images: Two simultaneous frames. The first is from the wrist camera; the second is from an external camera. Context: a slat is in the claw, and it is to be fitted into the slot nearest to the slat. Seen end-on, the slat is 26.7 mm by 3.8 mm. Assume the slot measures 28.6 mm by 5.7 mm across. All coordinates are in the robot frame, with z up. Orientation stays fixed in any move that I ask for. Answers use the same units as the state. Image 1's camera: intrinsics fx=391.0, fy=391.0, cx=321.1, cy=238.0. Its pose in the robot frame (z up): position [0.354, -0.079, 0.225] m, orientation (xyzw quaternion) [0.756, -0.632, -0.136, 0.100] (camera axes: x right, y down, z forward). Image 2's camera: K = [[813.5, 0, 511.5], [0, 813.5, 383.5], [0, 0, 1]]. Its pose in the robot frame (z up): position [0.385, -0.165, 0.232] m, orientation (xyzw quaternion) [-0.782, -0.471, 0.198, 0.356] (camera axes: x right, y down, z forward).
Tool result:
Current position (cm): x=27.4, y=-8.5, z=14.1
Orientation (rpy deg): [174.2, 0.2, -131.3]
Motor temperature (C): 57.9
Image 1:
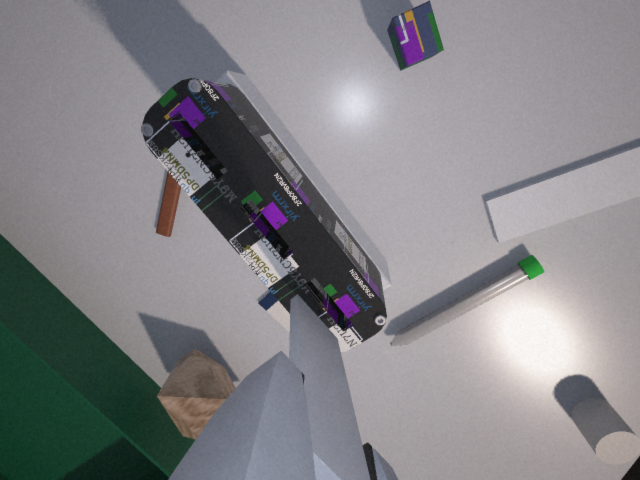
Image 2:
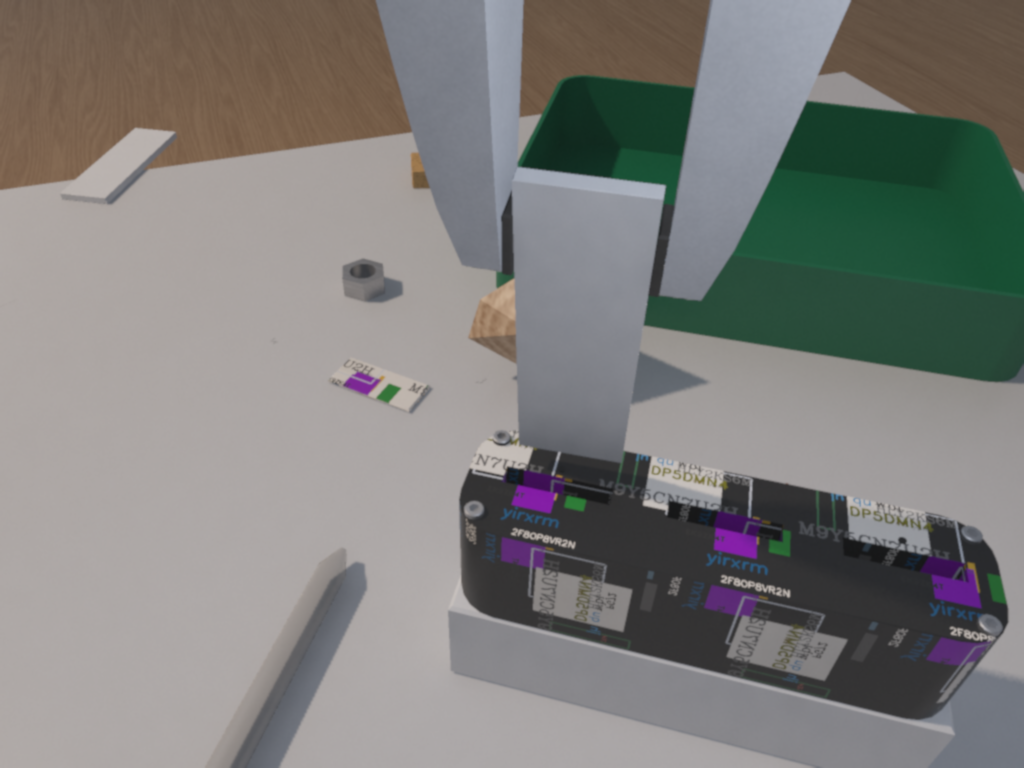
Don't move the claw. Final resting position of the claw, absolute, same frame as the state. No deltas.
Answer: x=27.4, y=-8.5, z=14.1
